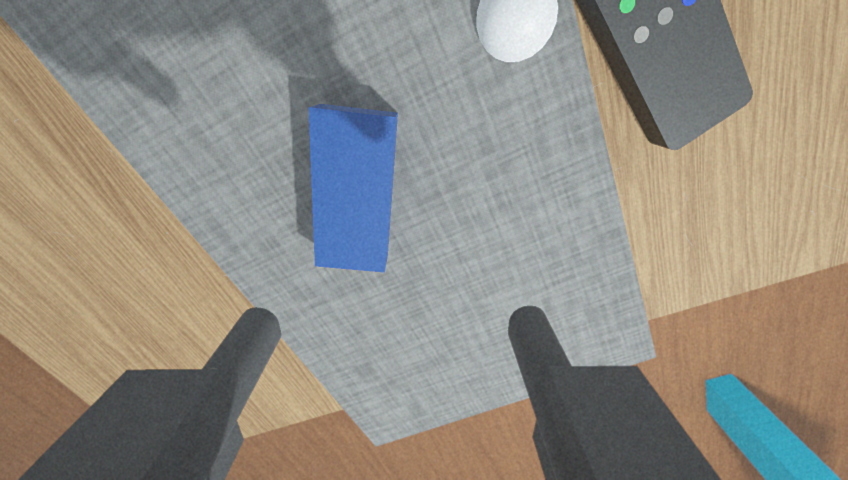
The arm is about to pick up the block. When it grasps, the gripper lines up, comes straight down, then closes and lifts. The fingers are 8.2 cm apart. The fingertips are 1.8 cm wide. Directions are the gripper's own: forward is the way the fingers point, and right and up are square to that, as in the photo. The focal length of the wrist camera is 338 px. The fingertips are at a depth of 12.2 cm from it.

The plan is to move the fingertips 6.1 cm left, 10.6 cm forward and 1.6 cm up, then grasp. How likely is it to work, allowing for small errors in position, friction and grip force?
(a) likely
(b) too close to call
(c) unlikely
c

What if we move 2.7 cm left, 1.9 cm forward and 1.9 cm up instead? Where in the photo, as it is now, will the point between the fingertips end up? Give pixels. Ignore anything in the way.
(325, 253)

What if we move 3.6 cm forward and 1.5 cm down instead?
(400, 299)

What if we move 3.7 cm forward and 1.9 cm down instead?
(401, 305)

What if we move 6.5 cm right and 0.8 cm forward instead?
(565, 310)
